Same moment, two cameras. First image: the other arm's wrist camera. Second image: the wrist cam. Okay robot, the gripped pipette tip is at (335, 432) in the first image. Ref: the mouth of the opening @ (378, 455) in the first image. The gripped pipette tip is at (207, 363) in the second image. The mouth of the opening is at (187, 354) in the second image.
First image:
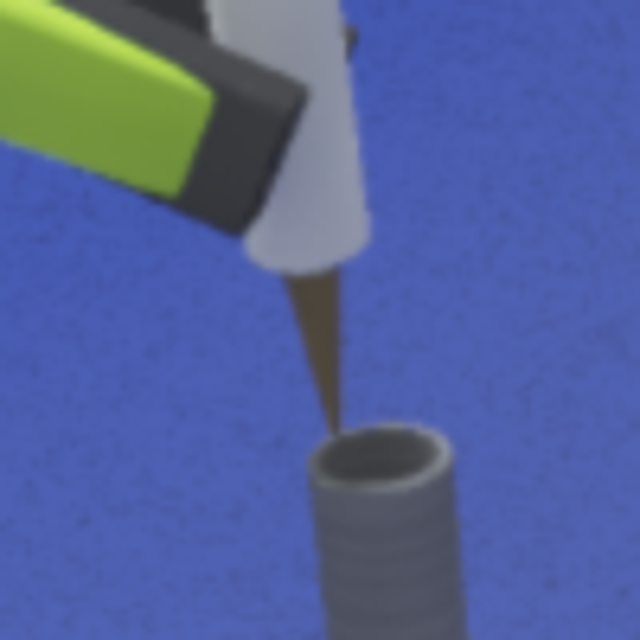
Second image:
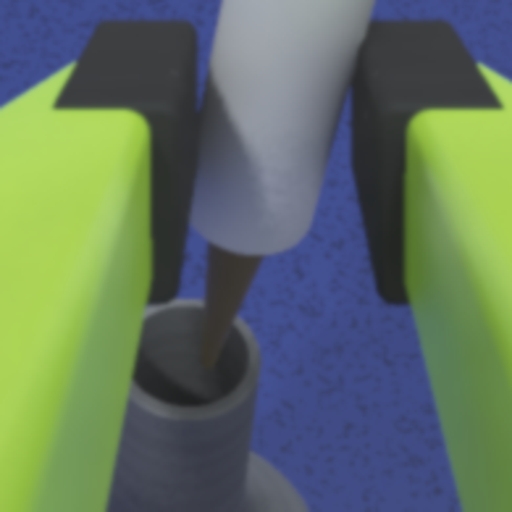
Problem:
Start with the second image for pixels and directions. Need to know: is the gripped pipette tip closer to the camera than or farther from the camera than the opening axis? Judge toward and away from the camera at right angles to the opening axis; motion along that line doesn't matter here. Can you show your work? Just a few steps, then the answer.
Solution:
The second image: tip at (207, 363), opening at (187, 354)
The first image: tip at (335, 432), opening at (378, 455)
Let g be the gap along the axis, d the offset away from the second image's camera, and s the offset to the right in the second image
s ≈ 2.3 mm
In the second image it looks -0.7 mm out along the axis: 0.63 g + 0.77 d - 0.01 s = -0.7
In the first image it looks 3.0 mm out along the axis: 0.89 g - 0.12 d - 0.44 s = 3.0
Solving: g = 4.0 mm, d = -4.1 mm
Answer: Closer
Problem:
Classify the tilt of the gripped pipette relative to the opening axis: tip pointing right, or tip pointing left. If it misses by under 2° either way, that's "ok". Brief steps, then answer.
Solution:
Tip at (207, 363)
30 mm back along its center line: (258, 158)
If it were straight, that would be at (227, 154)
The difference has a component of 30.9 px right
At about 10.5 px/mm, that's 30.9 / 10.5 = 2.9 mm
Its top leans asin(2.9 / 30) = 6° that way, so its tip points left
Answer: Left
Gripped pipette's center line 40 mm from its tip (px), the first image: (287, 100)
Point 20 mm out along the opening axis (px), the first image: (362, 289)
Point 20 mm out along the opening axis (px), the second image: (198, 225)
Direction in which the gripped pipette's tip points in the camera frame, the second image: [-0.18, 0.83, 0.53]
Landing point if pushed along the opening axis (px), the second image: (205, 387)
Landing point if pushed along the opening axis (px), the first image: (338, 463)
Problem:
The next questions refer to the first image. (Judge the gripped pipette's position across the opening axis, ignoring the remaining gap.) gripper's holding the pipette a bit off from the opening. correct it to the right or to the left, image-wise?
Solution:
to the right
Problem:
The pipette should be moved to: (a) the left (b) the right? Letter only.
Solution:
b
